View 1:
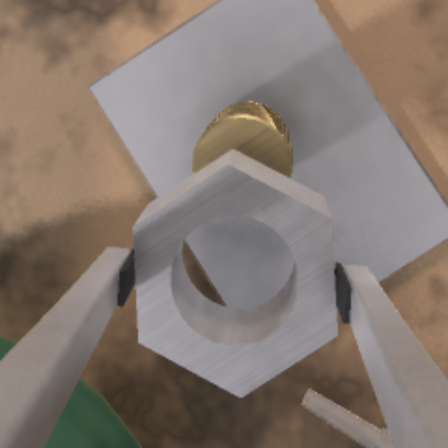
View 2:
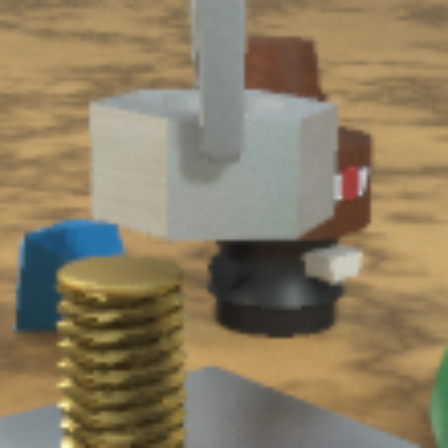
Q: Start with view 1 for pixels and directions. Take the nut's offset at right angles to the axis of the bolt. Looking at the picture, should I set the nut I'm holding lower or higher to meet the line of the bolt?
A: higher
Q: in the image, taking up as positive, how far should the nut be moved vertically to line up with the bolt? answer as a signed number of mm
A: +17.0 mm
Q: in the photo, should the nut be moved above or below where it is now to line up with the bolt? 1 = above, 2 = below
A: 1
